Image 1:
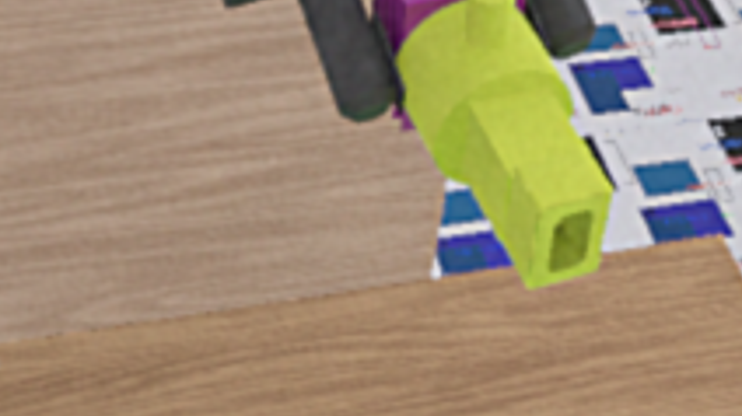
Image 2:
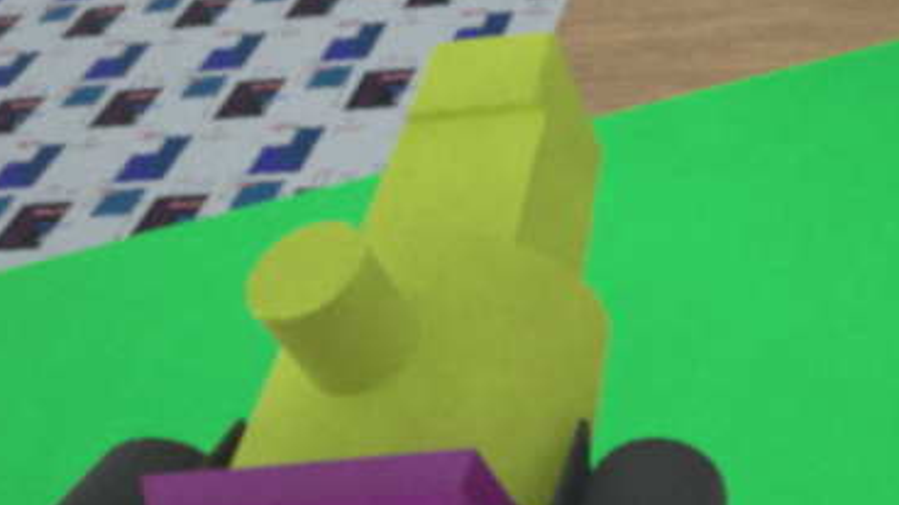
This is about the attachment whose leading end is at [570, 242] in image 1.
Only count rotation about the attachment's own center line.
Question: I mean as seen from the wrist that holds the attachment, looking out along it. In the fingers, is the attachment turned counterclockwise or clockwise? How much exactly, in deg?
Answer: Counterclockwise, 7 degrees
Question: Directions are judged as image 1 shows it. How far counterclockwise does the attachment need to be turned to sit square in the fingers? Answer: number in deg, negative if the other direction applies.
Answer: 7
